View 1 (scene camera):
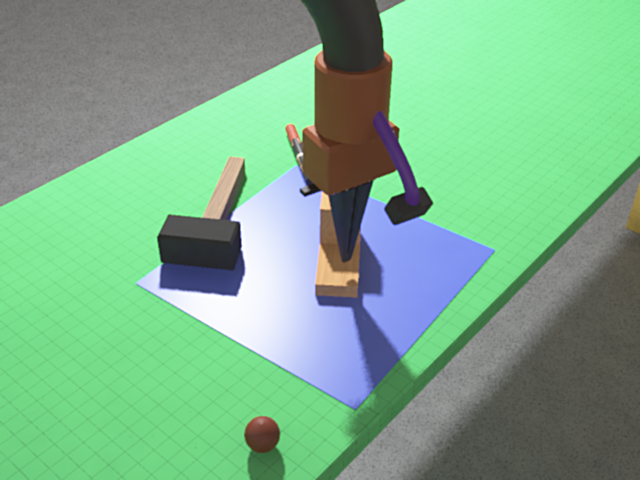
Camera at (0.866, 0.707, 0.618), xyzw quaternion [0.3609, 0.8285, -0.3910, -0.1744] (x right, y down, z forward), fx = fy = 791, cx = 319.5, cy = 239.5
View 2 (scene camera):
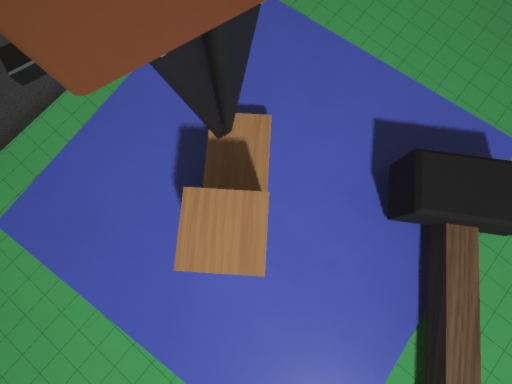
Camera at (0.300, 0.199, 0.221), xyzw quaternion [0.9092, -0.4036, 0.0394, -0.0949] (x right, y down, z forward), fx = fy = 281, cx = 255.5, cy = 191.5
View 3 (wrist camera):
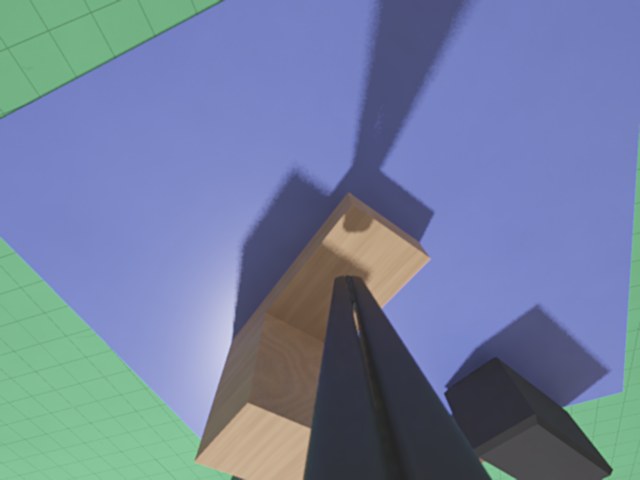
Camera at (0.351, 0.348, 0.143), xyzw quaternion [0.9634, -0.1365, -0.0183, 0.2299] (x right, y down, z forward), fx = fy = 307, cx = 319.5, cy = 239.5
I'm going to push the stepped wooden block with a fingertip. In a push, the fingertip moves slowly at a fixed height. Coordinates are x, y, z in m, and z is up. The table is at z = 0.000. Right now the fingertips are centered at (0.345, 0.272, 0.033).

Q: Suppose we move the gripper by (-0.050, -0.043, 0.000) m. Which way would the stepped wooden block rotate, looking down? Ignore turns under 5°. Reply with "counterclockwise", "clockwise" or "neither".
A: counterclockwise

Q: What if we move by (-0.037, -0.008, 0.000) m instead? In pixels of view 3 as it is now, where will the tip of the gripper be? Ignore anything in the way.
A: (273, 312)

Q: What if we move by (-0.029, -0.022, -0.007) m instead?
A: (299, 321)
